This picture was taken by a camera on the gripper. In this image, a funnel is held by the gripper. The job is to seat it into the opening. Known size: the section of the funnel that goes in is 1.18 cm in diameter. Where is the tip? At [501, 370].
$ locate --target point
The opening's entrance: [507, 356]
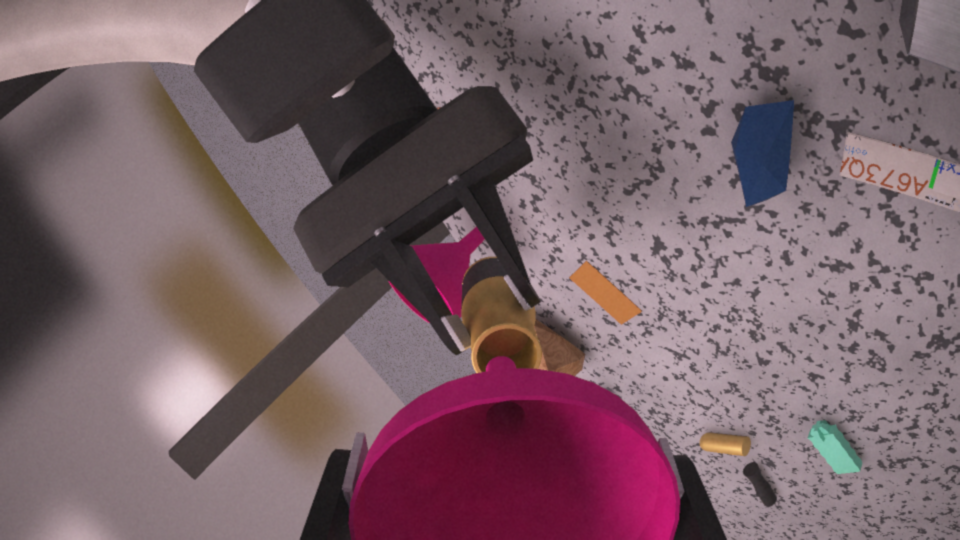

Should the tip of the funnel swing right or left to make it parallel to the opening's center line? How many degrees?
left, 1°
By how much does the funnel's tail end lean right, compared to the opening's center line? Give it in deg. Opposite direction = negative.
-1
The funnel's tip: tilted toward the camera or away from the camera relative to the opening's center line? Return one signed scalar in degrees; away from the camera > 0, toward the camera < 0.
+3
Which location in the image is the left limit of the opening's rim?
[477, 362]
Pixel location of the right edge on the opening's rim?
[536, 351]
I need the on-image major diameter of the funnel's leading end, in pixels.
30 px
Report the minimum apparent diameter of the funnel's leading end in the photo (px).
27 px
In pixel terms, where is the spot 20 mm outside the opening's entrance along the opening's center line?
[512, 384]
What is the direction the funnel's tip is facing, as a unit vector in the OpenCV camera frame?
[0.00, -0.21, 0.98]
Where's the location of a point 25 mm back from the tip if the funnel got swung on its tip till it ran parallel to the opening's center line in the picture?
[507, 410]
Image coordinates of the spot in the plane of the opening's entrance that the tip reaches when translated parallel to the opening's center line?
[498, 354]
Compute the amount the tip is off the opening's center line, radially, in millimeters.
3 mm
